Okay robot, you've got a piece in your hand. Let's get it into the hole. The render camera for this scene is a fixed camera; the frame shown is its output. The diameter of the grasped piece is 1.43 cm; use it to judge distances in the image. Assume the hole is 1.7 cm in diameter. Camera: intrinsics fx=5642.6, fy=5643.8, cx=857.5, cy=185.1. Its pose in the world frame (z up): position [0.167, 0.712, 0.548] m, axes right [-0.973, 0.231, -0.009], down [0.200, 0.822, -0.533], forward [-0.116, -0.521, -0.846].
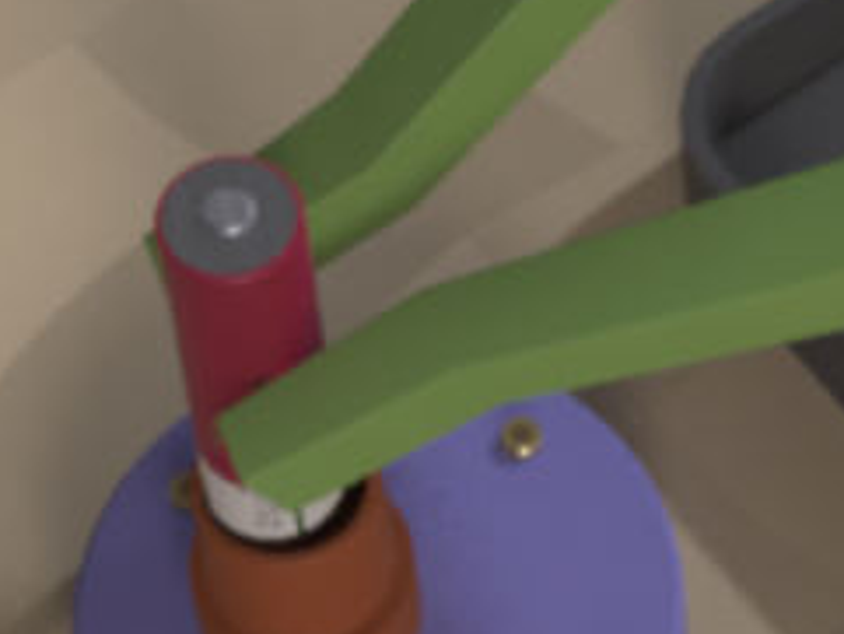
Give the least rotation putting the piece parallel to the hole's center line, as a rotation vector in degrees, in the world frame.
[0, 1, 0]
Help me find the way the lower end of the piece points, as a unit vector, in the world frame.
[0.01, 0.00, -1.00]
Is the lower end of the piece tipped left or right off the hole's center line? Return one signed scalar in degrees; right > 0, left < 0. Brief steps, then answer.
Lower end at [274, 478]
50 mm back along its center line: [229, 216]
If it were straight, that would be at [223, 219]
The difference has a component of 6.2 px right
At about 10.66 px/mm, that's 6.2 / 10.66 = 0.6 mm
Its tail end leans asin(0.6 / 50) = 1° that way, so its lower end points left
=> -1
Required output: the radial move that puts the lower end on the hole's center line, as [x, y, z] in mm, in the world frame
[-1.0, -0.1, 0.0]
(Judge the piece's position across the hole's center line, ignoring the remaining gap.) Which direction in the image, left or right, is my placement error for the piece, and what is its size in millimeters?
Left, 1.0 mm
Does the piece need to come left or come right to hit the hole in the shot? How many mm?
Right, 1.0 mm
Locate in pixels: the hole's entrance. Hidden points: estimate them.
[285, 481]
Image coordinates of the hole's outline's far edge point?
[271, 411]
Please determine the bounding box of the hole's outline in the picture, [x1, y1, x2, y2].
[202, 409, 368, 554]
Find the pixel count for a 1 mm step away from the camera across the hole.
8.5
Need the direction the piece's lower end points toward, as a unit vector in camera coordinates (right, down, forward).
[0.00, 0.54, 0.84]
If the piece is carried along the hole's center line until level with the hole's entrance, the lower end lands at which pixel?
[275, 484]
